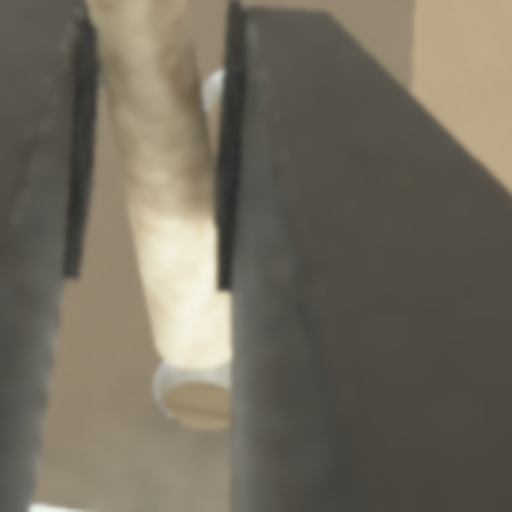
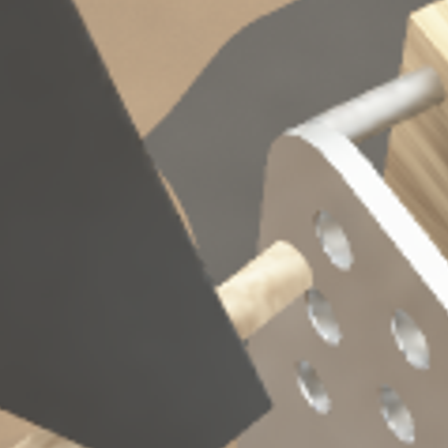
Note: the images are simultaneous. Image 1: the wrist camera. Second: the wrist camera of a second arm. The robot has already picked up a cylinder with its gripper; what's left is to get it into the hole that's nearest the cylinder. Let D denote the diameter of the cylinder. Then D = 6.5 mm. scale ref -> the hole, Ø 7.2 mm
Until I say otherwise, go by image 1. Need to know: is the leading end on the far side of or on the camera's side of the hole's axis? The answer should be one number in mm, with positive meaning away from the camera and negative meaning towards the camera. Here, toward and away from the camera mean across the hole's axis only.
-0.3

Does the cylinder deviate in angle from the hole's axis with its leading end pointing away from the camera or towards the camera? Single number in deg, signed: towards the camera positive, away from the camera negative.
+2

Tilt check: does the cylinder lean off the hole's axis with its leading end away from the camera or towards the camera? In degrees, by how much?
towards, 2°

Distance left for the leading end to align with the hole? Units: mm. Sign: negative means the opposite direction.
-0.9

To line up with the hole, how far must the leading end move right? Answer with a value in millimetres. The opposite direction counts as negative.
+0.9
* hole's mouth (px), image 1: (205, 388)
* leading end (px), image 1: (199, 335)
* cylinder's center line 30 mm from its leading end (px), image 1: (139, 14)
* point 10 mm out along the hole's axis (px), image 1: (214, 298)
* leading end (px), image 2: (293, 264)
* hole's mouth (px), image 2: (333, 239)
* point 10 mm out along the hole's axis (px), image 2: (261, 274)
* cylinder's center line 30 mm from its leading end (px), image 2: (104, 413)
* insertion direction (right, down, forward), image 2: [0.84, -0.42, 0.35]
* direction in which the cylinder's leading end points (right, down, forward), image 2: [0.71, -0.58, 0.40]
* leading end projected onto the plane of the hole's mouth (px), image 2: (337, 243)
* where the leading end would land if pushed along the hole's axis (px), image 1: (194, 389)

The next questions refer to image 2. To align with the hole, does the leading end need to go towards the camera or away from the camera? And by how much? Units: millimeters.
away, 0.7 mm

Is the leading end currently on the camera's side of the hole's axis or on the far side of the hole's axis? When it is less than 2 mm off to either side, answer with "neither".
neither
